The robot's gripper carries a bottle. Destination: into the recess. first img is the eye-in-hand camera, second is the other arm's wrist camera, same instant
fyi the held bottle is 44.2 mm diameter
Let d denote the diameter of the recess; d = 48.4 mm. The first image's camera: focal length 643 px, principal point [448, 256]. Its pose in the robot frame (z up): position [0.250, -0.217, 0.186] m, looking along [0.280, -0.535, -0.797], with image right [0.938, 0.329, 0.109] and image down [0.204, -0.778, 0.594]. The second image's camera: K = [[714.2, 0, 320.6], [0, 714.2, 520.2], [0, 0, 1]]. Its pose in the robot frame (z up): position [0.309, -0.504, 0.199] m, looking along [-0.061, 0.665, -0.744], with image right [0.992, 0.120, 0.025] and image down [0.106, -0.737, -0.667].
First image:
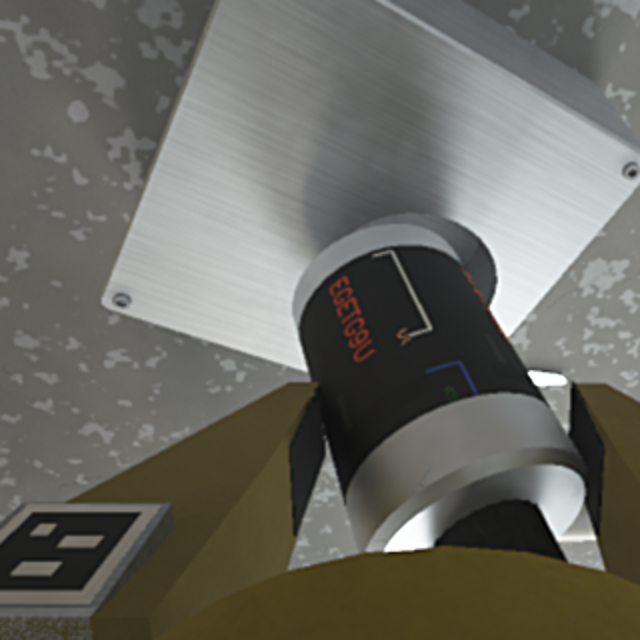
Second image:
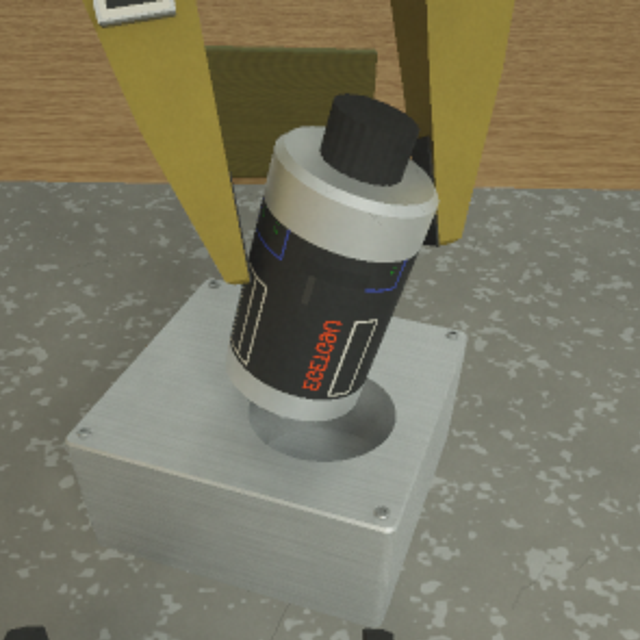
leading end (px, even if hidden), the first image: [377, 290]
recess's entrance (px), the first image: [410, 287]
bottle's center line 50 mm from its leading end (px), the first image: [447, 449]
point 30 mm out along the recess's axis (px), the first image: [418, 367]
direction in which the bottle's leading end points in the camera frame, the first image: [-0.36, -0.60, 0.72]
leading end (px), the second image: [291, 379]
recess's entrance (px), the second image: [322, 410]
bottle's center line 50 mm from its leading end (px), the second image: [338, 235]
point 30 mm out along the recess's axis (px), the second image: [325, 331]
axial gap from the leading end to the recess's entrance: 9 mm
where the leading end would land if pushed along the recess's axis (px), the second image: [291, 401]
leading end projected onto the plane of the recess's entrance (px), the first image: [376, 269]

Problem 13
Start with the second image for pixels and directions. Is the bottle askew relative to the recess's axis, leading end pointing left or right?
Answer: left

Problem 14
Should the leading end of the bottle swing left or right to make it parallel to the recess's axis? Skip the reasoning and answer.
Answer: right

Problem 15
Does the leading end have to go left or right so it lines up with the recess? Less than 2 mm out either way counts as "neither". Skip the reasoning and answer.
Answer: right

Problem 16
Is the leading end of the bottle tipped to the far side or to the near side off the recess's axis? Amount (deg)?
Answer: near side, 0.4 deg

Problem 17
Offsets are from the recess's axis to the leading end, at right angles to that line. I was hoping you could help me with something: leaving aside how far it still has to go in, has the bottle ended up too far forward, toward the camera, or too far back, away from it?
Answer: back

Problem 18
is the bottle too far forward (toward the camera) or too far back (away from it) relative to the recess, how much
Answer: too far back, 5 mm
